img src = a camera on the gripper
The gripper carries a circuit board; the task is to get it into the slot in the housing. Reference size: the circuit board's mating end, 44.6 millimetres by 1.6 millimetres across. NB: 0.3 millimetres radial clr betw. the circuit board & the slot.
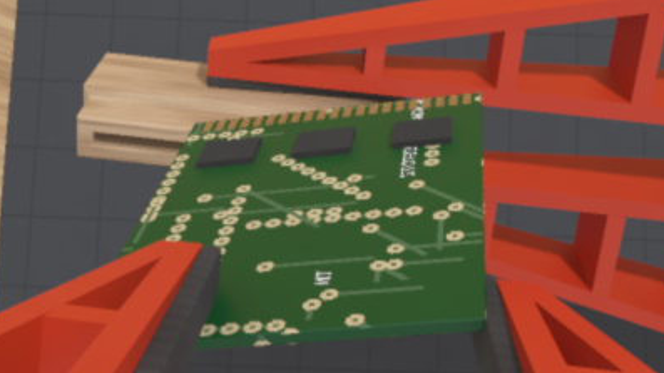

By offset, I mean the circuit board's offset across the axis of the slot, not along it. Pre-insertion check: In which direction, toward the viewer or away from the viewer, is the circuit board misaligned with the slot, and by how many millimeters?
Toward the viewer, 14 mm
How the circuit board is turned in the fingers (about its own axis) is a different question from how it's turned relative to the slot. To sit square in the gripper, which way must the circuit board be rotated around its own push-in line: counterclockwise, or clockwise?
It must be rotated clockwise, by 15 degrees.
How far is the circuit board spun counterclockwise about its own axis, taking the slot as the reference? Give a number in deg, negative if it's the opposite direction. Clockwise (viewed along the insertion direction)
15
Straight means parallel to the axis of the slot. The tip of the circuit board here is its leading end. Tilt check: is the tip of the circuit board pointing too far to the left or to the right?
right
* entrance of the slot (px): (229, 154)
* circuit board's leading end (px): (335, 112)
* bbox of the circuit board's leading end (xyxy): [197, 91, 479, 131]
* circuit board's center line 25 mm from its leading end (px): (312, 190)
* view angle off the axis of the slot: 29°
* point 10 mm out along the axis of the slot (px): (219, 184)
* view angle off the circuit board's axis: 25°
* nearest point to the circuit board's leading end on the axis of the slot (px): (225, 165)
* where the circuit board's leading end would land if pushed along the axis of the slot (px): (336, 102)
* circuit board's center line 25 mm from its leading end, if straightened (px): (321, 192)
